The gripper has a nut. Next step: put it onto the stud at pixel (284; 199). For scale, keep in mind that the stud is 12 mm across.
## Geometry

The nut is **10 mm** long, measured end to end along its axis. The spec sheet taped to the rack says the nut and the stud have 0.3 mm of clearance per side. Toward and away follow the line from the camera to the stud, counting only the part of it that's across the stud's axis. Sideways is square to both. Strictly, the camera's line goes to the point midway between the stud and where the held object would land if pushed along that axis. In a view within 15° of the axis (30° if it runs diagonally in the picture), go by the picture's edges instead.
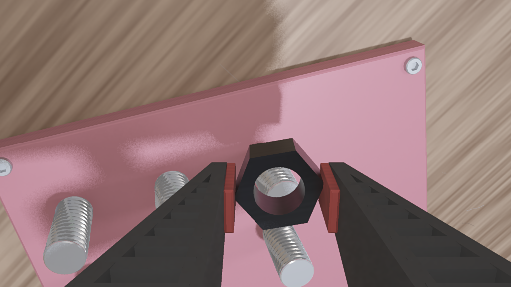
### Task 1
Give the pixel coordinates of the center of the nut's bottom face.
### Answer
x=276, y=175
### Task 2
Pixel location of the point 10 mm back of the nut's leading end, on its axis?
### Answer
x=279, y=191
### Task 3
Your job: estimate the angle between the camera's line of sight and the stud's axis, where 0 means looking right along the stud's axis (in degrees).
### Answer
35.0 degrees
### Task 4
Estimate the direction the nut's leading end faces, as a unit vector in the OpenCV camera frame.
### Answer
[0.00, -0.32, 0.95]
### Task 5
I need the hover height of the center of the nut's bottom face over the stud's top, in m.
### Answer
0.012 m
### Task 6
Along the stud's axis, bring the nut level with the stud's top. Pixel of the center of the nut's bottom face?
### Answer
x=265, y=155
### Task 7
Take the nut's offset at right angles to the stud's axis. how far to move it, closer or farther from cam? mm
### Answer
farther, 16 mm
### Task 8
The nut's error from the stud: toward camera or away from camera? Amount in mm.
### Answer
Toward camera, 16 mm.
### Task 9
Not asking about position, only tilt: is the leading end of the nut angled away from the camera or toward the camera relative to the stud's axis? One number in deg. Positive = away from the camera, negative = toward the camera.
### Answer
10.7
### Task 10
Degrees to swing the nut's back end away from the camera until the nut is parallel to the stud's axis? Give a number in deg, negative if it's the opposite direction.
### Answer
10.7
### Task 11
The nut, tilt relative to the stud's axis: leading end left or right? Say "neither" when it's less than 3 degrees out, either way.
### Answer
right
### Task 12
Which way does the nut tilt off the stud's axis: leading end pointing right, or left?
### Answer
right
